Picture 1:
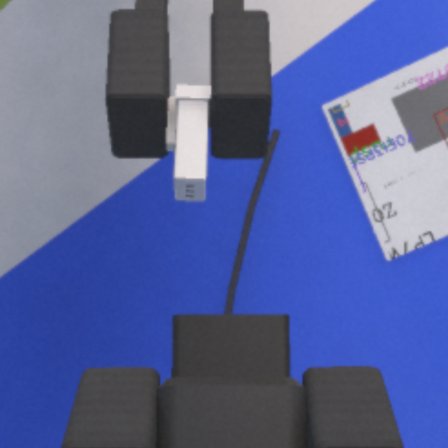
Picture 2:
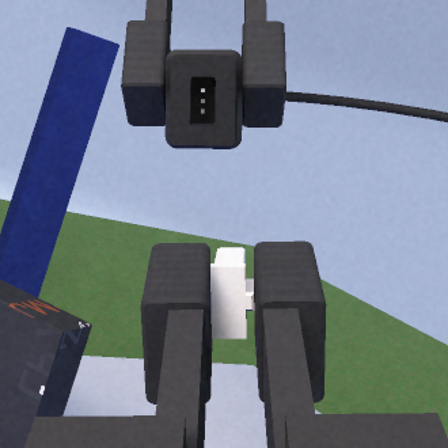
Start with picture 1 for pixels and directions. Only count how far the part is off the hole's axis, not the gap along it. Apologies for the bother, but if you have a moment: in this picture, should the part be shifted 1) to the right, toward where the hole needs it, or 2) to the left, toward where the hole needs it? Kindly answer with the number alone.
1

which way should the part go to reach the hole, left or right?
right

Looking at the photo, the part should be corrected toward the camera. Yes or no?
Yes

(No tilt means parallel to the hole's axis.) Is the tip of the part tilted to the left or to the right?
The tip is tilted to the left.

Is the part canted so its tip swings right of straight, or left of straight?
Left
